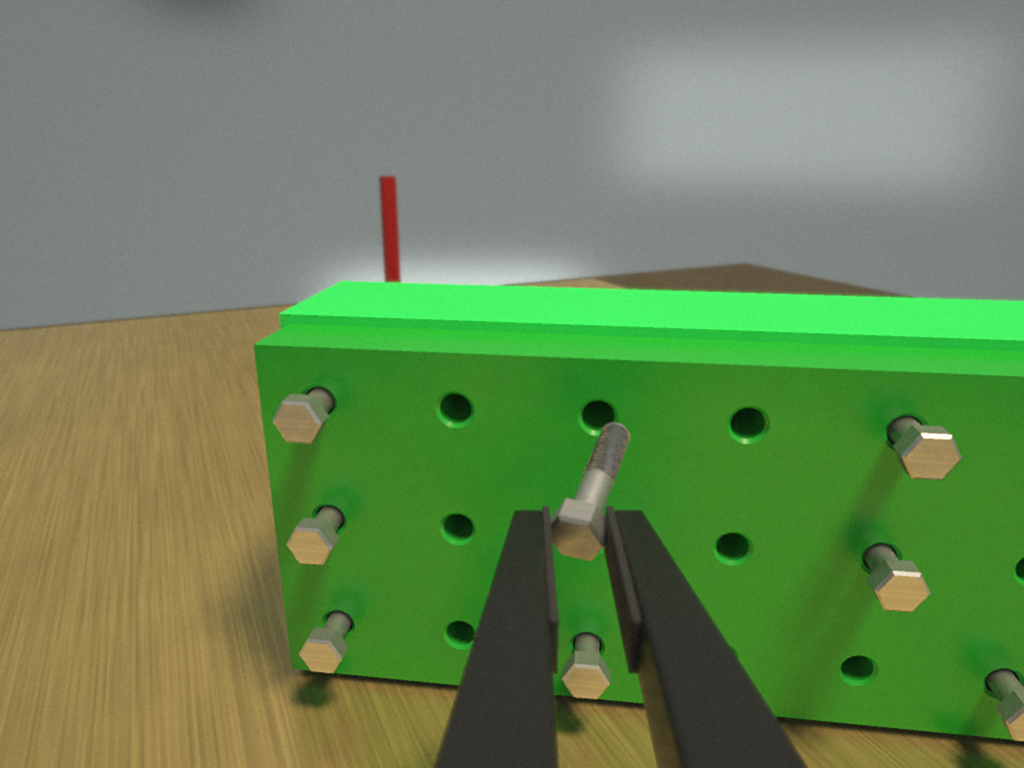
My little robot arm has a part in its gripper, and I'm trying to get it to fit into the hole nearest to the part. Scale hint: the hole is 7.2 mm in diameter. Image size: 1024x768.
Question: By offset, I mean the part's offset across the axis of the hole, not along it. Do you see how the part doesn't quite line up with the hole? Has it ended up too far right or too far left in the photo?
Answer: It's ended up too far right.
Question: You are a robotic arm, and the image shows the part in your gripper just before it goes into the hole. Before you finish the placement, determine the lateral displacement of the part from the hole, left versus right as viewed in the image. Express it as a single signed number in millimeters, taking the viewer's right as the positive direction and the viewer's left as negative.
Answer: +3.7 mm
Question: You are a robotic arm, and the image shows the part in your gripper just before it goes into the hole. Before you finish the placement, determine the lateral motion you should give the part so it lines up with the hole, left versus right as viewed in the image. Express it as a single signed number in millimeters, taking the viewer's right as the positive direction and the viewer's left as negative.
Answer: -3.7 mm
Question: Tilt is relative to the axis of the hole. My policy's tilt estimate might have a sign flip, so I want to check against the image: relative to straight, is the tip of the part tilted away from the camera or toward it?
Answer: The tip is tilted toward the camera.
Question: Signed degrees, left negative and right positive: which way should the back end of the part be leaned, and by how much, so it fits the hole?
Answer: +14°
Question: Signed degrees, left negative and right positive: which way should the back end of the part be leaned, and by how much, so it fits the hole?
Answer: +14°
